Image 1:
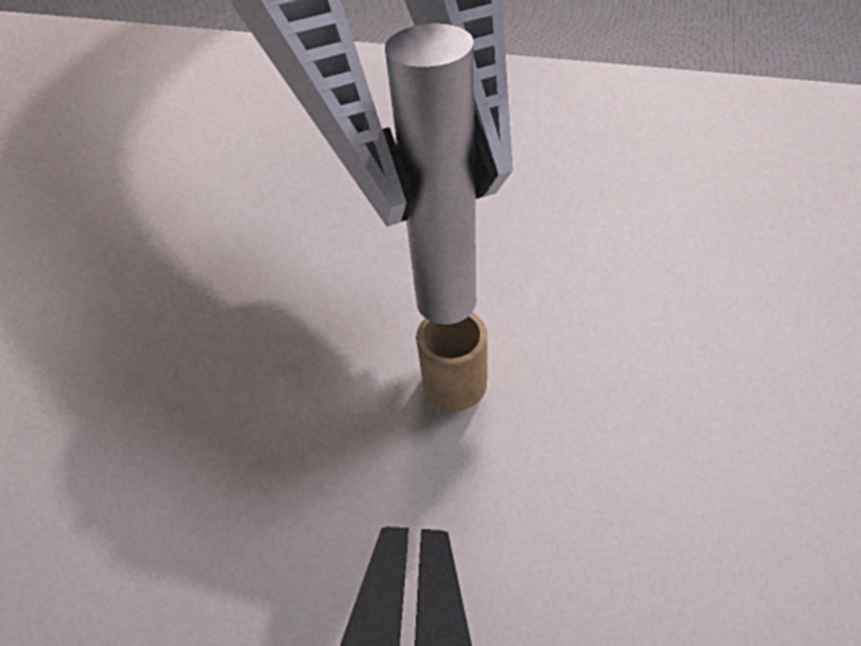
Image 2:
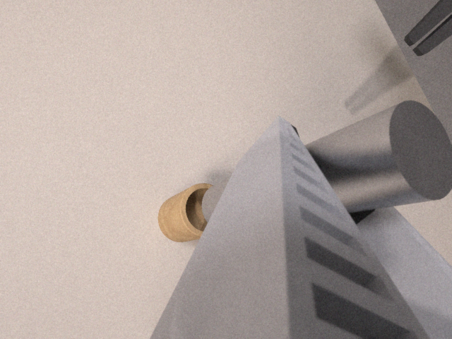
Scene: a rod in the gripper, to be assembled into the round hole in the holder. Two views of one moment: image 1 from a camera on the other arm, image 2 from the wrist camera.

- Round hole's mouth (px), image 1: [451, 334]
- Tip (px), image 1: [446, 301]
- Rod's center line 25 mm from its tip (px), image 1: [442, 239]
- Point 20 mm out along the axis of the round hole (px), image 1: [448, 294]
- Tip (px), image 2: [223, 206]
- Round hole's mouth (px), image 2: [206, 209]
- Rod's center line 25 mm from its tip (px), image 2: [259, 196]
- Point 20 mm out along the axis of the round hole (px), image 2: [229, 201]
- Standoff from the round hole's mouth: 16 mm
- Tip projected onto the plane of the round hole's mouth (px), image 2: [205, 212]
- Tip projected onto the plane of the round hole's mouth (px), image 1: [448, 332]

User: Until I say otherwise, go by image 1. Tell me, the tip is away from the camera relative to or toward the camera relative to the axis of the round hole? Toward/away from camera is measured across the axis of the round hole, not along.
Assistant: Away

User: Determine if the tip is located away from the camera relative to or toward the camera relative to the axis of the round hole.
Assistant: Away

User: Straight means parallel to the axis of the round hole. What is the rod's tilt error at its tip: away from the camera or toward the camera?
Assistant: The tip is off by 3° toward the camera.

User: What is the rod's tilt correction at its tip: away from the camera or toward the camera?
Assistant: The tip needs 3° away from the camera.

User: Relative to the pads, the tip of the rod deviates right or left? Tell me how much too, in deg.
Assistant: 1 degree left

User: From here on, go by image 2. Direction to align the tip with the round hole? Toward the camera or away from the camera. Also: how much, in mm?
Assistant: 1 mm away

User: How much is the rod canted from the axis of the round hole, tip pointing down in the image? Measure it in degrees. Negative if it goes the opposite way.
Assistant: -1

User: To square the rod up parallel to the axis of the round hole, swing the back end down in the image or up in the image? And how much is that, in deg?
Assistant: 1 degree up
